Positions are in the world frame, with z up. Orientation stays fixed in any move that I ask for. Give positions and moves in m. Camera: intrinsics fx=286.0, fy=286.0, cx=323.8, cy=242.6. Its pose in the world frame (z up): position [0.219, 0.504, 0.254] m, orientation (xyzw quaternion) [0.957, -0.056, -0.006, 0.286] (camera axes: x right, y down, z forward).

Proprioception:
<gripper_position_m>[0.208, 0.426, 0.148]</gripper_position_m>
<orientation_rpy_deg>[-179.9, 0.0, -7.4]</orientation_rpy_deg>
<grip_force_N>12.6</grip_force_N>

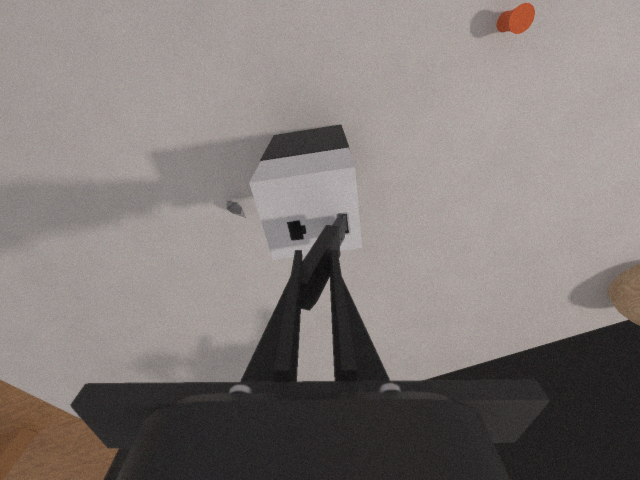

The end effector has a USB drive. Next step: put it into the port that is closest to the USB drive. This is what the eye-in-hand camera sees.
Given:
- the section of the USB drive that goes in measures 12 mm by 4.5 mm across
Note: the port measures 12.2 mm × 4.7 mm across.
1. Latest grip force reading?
12.6 N
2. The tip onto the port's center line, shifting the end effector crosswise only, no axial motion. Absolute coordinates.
[0.210, 0.426, 0.148]
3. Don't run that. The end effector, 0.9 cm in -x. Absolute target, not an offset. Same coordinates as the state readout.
[0.199, 0.426, 0.148]
